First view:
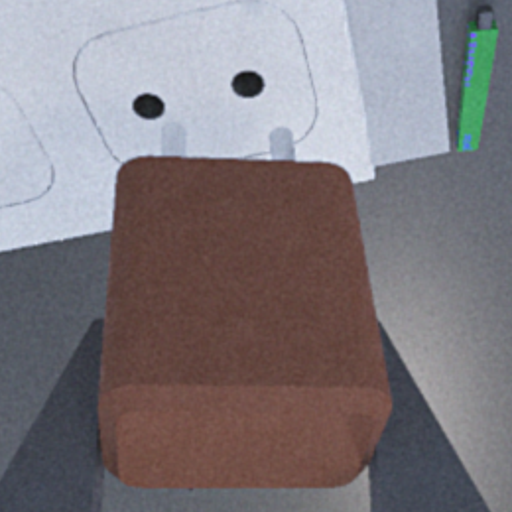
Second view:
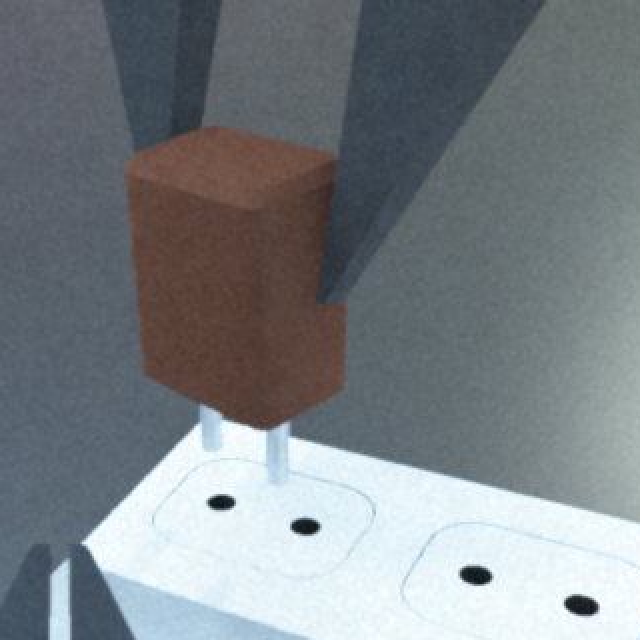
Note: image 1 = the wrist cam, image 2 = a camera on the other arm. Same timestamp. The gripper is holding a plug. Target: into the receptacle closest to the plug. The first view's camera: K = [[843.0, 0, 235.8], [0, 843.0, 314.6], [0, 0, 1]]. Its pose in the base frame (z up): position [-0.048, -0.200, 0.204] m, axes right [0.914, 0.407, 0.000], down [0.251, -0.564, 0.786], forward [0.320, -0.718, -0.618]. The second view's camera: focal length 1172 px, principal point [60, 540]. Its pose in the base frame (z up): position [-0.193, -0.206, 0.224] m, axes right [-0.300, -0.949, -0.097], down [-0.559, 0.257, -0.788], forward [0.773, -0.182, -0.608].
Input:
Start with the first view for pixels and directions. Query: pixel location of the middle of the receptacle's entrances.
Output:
[197, 95]
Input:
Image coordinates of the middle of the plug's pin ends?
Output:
[227, 132]
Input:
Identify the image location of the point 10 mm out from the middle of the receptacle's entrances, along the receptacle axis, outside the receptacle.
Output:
[196, 131]
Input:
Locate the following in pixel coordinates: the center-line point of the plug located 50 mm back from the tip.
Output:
[238, 365]
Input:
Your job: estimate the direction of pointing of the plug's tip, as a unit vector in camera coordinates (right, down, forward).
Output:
[-0.04, -0.79, 0.62]
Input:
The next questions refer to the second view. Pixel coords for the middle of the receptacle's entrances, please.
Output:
[262, 514]
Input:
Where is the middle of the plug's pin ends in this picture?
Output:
[244, 465]
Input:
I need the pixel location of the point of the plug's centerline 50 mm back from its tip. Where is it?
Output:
[236, 231]
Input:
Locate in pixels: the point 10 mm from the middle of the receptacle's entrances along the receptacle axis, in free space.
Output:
[263, 474]
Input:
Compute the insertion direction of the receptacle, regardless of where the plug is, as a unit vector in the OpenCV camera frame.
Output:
[0.10, 0.79, 0.61]
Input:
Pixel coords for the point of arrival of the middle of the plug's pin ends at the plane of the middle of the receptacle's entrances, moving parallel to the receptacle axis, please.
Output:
[244, 502]
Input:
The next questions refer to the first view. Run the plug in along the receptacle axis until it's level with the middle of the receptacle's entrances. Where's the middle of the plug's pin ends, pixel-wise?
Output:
[227, 98]
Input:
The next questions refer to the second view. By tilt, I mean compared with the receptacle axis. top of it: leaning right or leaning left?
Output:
left
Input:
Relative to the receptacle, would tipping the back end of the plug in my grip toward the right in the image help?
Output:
Yes
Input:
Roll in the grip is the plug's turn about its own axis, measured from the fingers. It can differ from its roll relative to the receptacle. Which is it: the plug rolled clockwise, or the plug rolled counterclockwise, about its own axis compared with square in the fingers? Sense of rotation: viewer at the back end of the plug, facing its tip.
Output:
Clockwise
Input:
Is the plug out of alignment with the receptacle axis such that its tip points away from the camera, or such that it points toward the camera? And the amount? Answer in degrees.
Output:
Toward, 1°
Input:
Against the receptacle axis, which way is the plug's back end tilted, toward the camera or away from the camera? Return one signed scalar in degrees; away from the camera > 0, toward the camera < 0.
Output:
1
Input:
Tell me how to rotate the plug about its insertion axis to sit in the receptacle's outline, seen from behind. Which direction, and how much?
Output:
Counterclockwise, 19 degrees
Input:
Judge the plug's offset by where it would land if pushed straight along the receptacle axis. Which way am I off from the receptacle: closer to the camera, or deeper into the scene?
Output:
Deeper into the scene.
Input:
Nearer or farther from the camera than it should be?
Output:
farther
